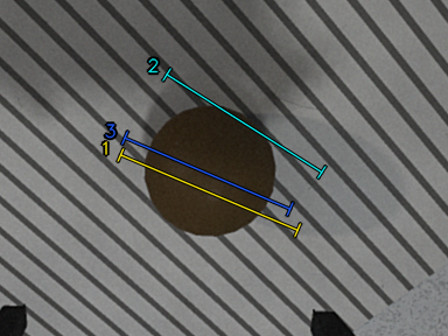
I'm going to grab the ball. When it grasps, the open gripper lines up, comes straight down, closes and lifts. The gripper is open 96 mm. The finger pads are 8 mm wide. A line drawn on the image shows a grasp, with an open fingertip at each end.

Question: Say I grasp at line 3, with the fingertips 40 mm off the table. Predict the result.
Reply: It's held firmly, and lifts cleanly.
